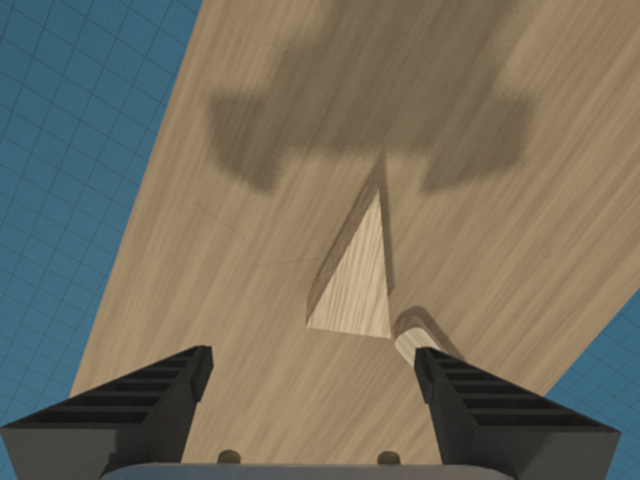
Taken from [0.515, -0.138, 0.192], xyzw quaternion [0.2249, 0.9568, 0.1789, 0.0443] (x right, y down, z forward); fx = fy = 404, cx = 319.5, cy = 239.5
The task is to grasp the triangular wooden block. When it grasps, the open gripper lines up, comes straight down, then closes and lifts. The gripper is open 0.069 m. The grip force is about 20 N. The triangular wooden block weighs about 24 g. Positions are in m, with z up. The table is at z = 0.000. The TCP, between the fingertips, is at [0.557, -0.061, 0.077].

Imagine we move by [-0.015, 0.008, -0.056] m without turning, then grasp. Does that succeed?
Yes.

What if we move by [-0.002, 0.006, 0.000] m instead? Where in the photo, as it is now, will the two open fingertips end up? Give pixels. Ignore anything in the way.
[227, 365] and [426, 367]

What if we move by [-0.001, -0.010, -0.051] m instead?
[231, 267] and [383, 268]

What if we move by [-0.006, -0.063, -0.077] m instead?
[193, 148] and [340, 149]

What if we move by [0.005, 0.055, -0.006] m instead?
[279, 451] and [450, 452]
